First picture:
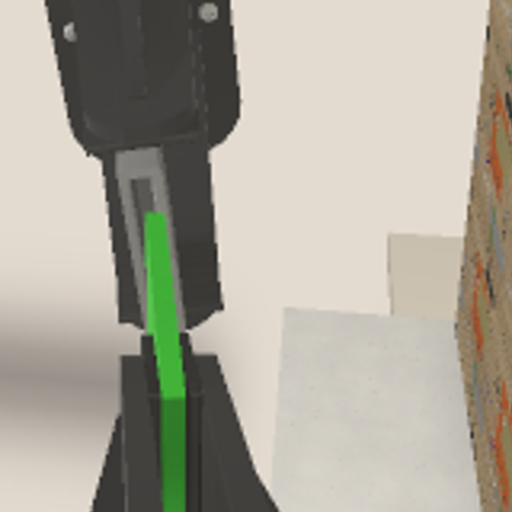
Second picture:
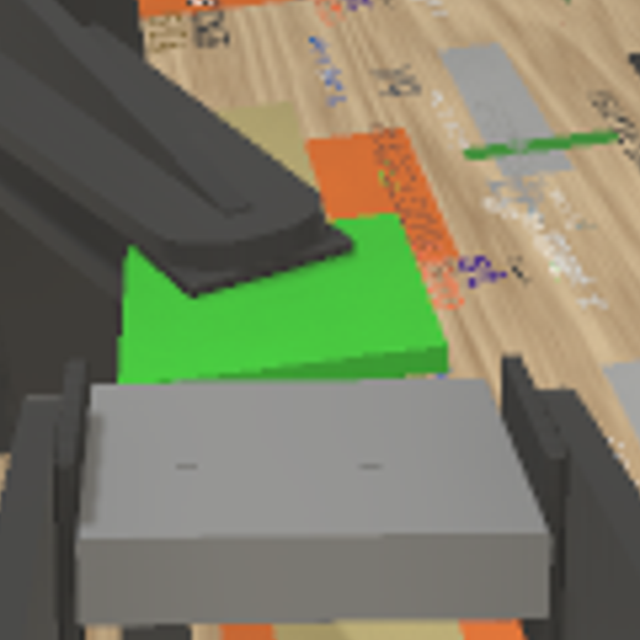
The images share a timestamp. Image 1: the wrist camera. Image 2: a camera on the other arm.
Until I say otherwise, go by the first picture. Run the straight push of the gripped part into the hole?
Not yet. Roll the gripped part 7° counterclockwise, as seen from its back end. Then guide it straight in.
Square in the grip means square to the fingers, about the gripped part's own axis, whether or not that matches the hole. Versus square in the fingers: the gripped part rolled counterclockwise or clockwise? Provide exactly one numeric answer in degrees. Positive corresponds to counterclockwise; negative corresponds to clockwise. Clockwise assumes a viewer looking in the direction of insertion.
1
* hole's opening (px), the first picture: (153, 256)
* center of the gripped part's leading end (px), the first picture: (155, 289)
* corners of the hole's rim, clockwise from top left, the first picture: (130, 181), (150, 179), (174, 325), (155, 327)
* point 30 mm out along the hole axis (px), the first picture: (165, 394)
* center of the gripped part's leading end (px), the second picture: (284, 379)
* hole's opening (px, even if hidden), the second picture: (289, 418)
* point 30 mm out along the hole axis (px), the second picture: (270, 290)
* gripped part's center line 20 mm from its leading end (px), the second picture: (272, 297)
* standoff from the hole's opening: 8 mm
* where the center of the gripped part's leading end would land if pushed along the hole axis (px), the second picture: (290, 418)
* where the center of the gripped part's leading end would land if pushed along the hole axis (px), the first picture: (152, 256)
